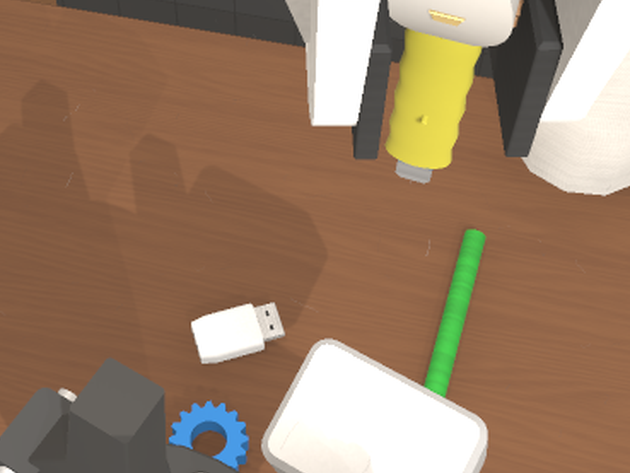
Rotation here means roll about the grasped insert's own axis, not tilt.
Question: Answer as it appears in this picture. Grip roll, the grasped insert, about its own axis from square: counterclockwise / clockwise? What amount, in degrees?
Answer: clockwise, 18.4 degrees

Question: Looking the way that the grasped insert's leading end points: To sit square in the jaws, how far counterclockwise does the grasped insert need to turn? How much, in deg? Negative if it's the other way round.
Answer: +18.4

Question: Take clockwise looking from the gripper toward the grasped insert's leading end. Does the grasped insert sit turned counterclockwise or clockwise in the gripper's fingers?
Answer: clockwise

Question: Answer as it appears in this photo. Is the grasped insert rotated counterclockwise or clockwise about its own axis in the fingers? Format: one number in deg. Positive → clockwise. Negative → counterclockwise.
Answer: +18.4
